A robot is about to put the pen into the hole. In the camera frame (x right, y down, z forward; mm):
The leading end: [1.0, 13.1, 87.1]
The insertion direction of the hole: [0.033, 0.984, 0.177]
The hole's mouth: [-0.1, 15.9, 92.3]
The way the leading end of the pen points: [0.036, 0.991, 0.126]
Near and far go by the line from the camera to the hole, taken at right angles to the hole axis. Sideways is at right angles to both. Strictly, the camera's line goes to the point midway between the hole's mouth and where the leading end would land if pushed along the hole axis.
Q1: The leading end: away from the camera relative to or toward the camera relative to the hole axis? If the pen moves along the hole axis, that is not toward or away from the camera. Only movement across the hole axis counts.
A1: toward
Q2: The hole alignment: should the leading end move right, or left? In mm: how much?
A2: left, 1.3 mm
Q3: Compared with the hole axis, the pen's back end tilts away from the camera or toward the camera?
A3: away
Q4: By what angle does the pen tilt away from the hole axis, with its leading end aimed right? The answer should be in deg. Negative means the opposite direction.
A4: 0
